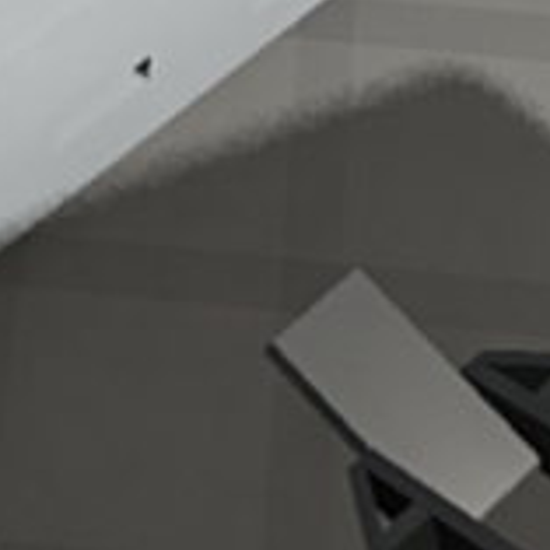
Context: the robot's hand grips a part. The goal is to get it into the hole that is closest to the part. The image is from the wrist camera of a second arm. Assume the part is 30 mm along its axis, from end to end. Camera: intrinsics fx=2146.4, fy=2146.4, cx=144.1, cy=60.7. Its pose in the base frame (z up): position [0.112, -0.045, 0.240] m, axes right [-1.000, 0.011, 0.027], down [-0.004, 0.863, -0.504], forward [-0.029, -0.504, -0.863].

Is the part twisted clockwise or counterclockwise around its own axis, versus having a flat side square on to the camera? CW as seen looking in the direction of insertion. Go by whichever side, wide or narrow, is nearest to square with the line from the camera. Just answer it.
clockwise
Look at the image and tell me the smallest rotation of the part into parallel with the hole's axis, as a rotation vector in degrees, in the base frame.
[6, 5, -1]
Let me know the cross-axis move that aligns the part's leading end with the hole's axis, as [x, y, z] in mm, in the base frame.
[0.3, 0.3, 1.1]
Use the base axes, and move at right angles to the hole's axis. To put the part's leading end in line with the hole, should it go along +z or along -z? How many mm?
1 mm +z
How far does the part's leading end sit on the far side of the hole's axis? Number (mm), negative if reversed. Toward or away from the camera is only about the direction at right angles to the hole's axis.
+1
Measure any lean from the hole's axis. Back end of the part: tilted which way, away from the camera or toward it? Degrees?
Away from the camera, 7°
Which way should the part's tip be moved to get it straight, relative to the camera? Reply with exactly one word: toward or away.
away
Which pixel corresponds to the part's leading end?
[308, 307]
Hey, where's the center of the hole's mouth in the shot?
[103, 103]
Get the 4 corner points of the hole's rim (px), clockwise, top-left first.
[56, 126], [150, 55], [148, 80], [56, 150]
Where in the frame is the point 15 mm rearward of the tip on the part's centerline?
[400, 406]
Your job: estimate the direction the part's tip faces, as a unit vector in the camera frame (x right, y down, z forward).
[-0.67, -0.71, 0.24]
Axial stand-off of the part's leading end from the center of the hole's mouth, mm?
34 mm
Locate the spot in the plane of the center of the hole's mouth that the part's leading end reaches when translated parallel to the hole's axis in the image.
[106, 105]
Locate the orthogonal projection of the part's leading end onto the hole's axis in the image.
[306, 305]
